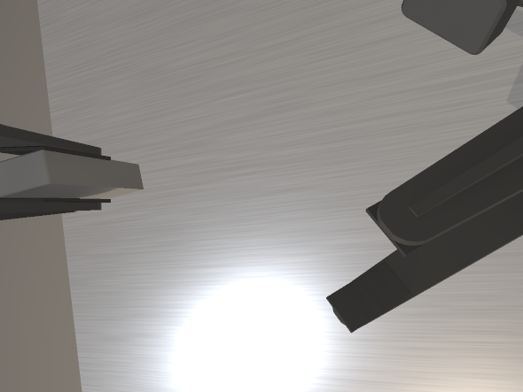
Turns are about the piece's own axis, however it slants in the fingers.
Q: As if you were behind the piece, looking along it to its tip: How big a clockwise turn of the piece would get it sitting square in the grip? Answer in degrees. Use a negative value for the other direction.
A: 13

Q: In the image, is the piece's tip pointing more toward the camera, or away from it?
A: away

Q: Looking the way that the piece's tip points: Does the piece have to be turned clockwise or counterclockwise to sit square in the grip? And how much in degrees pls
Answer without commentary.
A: 13° clockwise

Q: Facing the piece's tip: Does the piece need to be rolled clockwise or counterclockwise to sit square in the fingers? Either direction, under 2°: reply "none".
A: counterclockwise
